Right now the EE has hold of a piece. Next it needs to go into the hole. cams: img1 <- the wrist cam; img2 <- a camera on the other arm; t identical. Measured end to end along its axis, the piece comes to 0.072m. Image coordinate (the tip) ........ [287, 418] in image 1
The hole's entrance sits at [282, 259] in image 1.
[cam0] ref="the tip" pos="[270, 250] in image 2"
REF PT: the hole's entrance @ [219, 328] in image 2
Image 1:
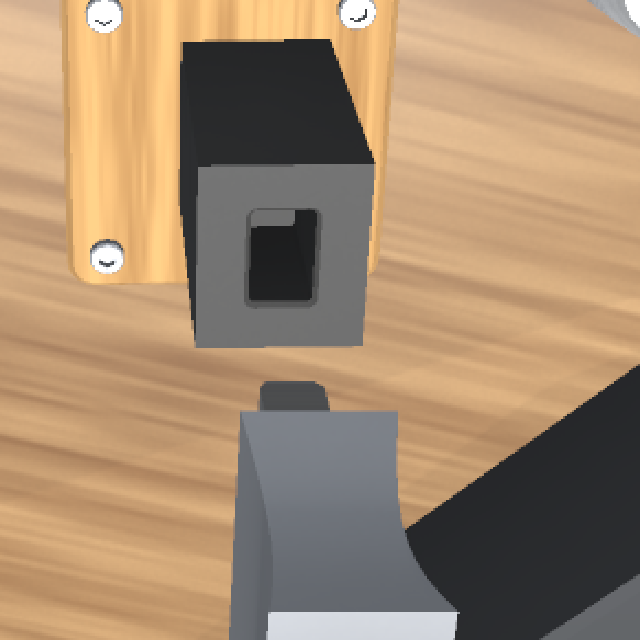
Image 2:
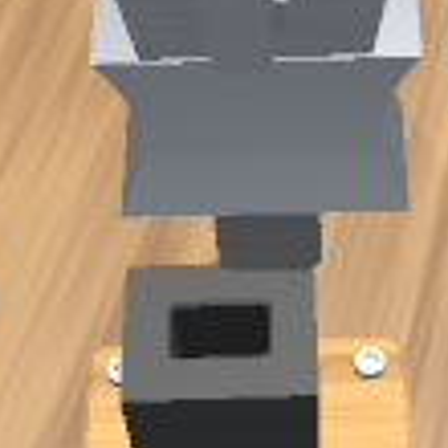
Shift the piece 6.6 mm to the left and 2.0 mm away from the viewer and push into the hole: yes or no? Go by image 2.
Yes. It's already straight, so go ahead.
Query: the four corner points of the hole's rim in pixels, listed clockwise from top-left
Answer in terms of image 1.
[251, 213], [317, 212], [312, 303], [248, 304]
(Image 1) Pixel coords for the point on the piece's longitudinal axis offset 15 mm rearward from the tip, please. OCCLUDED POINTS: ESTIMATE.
[306, 523]
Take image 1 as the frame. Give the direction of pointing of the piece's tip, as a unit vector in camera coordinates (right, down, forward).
[0.00, -0.41, 0.91]
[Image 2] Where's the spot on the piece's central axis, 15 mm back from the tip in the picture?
[265, 169]
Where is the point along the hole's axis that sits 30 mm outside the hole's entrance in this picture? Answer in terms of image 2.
[202, 183]
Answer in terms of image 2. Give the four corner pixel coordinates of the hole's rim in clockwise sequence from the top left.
[171, 305], [267, 301], [269, 352], [170, 356]
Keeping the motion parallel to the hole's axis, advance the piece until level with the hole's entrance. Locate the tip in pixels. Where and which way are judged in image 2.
[275, 337]
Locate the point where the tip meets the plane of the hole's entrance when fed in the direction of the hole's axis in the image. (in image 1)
[266, 310]
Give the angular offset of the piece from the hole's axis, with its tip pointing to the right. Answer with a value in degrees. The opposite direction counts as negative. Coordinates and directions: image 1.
0
